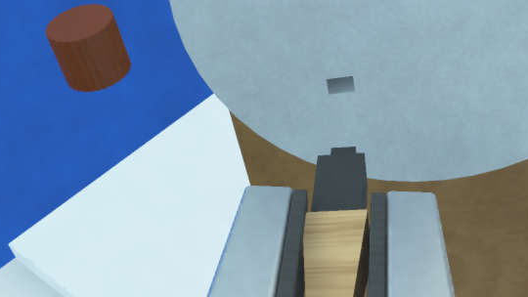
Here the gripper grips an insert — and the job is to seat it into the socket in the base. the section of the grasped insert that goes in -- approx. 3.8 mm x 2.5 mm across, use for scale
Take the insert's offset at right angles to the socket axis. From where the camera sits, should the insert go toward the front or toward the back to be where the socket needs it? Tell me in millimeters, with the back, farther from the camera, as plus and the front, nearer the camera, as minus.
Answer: -4.9 mm
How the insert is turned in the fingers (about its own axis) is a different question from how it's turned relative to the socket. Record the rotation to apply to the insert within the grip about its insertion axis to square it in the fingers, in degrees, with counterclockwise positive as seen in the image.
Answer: -6°
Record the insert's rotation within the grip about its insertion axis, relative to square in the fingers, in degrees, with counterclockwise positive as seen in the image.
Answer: +6°
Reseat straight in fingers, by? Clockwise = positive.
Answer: +6°
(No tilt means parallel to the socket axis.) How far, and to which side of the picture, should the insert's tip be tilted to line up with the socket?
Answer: 3° to the left
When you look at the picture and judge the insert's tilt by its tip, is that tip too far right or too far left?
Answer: The tip is too far right.
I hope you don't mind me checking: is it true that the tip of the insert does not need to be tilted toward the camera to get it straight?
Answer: No
